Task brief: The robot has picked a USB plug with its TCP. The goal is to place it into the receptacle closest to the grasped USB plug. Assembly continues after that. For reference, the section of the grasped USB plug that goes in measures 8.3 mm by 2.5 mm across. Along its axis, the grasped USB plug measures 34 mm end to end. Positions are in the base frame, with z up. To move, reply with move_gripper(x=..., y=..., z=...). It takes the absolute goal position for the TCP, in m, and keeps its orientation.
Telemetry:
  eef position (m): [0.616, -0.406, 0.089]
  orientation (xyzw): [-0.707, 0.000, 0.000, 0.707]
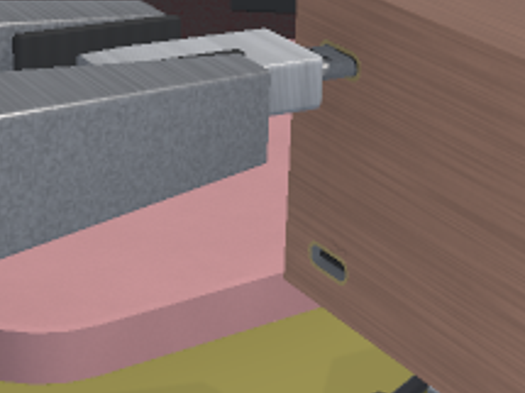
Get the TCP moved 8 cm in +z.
move_gripper(x=0.616, y=-0.406, z=0.169)
